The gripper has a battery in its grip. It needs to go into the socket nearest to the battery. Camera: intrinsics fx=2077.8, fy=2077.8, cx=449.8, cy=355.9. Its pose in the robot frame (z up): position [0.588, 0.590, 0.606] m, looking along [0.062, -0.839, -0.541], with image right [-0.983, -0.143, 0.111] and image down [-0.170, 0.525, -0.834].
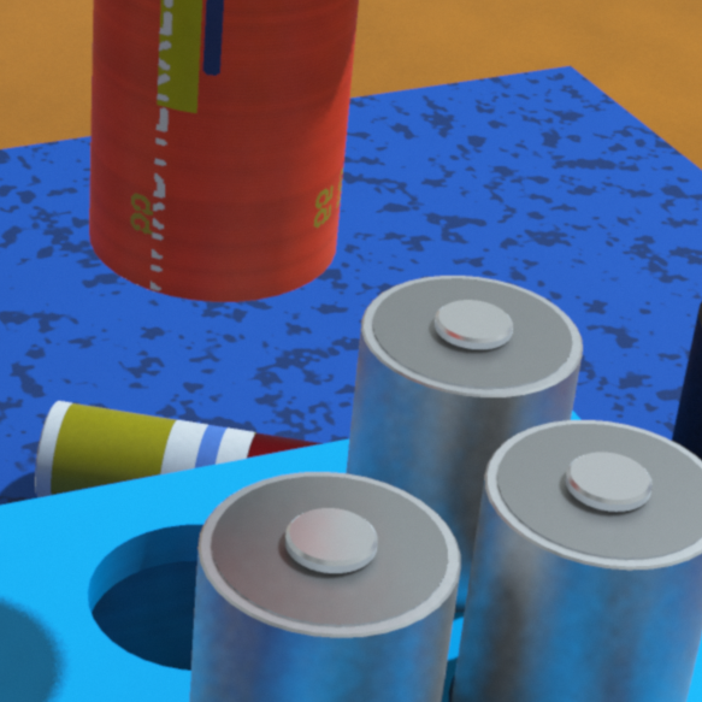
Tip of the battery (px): [213, 240]
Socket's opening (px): [203, 594]
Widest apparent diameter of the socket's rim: 229 px
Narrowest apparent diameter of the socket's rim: 147 px
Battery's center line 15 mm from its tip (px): [222, 81]
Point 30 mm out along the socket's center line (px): [218, 329]
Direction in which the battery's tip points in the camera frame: [-0.11, 0.83, 0.54]
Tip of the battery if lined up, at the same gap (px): [223, 245]
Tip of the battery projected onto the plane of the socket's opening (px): [193, 589]
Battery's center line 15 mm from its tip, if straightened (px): [222, 81]
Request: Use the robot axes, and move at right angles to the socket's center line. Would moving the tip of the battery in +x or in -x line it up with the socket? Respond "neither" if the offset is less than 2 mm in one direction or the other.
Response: neither
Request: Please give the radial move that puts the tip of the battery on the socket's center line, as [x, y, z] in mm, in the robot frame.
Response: [-1.0, 0.4, 0.0]
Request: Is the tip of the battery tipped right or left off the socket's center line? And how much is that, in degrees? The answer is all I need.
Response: 0°
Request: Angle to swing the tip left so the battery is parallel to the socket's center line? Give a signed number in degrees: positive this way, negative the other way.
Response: 0
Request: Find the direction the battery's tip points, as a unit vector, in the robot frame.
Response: [0.00, 0.00, -1.00]
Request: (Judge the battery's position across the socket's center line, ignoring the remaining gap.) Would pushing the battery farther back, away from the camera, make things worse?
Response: Yes
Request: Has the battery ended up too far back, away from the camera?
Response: Yes
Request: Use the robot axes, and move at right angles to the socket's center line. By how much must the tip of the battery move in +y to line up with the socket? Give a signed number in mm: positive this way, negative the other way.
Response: 0
